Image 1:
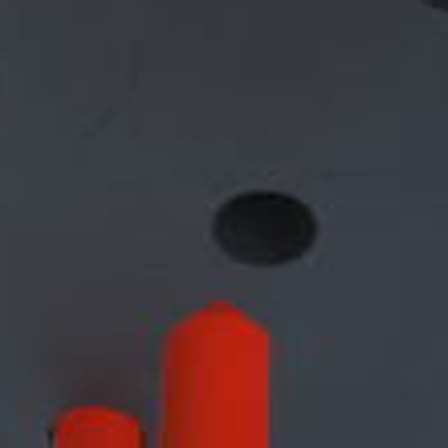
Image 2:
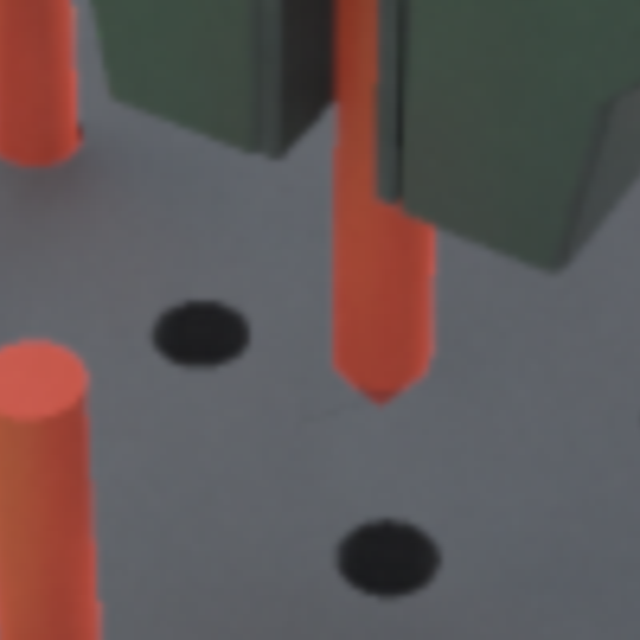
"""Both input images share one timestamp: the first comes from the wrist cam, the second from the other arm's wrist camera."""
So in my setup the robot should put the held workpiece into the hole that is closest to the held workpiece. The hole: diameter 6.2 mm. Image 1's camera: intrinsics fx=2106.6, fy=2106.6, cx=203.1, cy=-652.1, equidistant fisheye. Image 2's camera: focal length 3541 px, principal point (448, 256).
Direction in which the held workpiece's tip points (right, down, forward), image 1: [0.04, -0.31, 0.95]
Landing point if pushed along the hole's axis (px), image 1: (225, 194)
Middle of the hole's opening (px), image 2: (387, 558)
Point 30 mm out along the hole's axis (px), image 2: (399, 171)
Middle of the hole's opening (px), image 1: (264, 229)
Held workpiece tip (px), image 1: (219, 306)
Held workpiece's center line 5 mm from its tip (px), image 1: (216, 370)
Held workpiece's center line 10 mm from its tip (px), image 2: (383, 269)
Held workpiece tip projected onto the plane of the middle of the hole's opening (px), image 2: (376, 513)
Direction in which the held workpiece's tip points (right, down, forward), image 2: [-0.03, 0.74, 0.67]
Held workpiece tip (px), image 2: (379, 397)
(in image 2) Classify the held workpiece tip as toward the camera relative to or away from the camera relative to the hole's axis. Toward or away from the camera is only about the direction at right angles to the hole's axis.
Away
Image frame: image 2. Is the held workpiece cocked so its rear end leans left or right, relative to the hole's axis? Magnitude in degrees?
0°
